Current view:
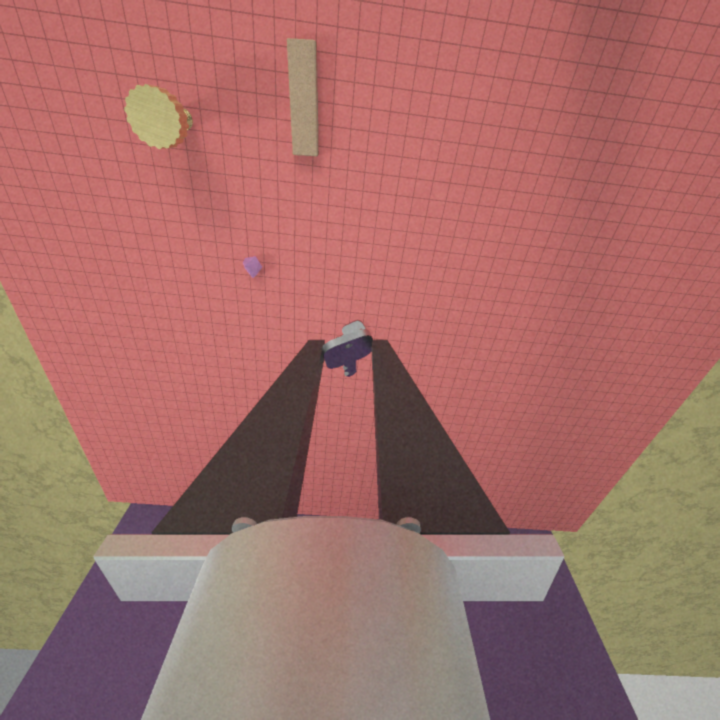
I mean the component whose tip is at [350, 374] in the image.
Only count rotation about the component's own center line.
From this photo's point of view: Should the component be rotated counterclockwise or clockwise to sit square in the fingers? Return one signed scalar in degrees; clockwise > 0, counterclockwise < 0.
22
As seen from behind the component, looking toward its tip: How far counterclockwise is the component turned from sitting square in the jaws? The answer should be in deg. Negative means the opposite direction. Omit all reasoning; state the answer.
22
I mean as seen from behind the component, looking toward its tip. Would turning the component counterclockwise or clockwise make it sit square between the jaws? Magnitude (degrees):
clockwise, 22°
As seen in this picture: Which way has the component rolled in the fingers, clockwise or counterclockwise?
counterclockwise
